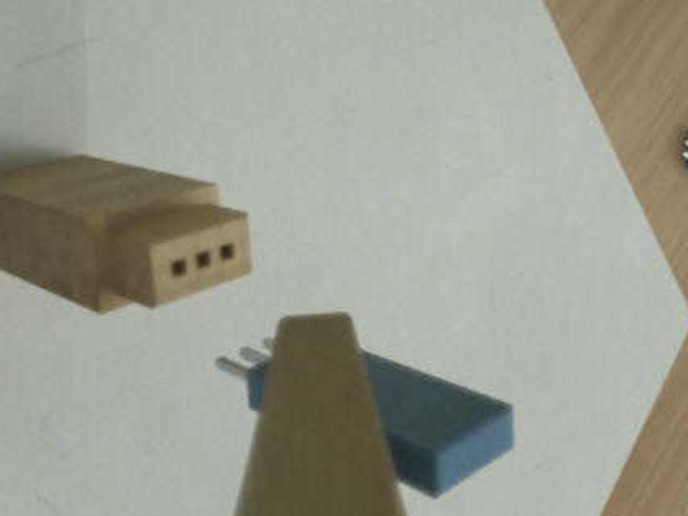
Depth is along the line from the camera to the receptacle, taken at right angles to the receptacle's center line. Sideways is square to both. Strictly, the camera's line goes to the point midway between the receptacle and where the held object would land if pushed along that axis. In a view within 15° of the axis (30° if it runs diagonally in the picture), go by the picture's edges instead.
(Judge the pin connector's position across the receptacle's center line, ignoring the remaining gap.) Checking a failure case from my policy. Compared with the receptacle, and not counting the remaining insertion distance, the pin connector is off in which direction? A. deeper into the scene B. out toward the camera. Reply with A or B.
A
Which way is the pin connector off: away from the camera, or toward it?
away
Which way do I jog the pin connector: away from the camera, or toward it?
toward
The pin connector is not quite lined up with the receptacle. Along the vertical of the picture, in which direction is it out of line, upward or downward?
Downward
